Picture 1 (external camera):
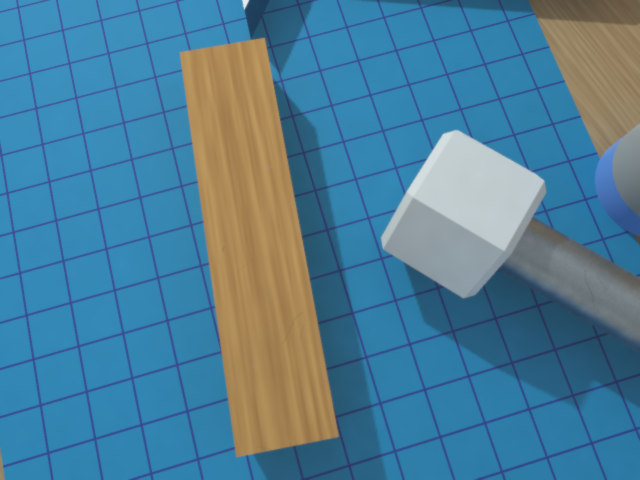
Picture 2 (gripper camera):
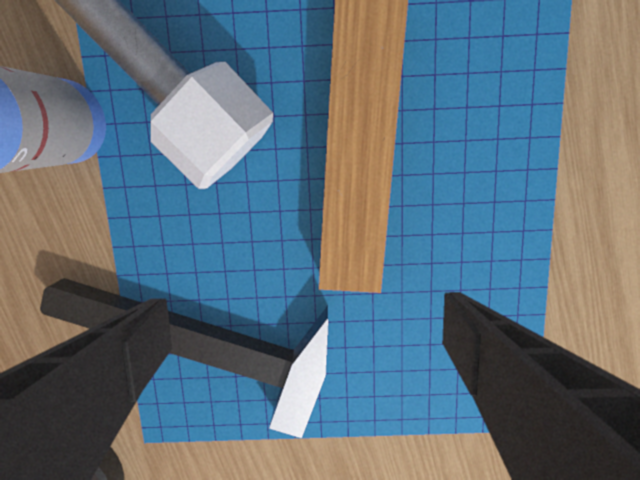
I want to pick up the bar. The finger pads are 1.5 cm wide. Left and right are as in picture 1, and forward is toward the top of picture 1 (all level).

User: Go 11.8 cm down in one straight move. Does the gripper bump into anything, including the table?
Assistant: No.
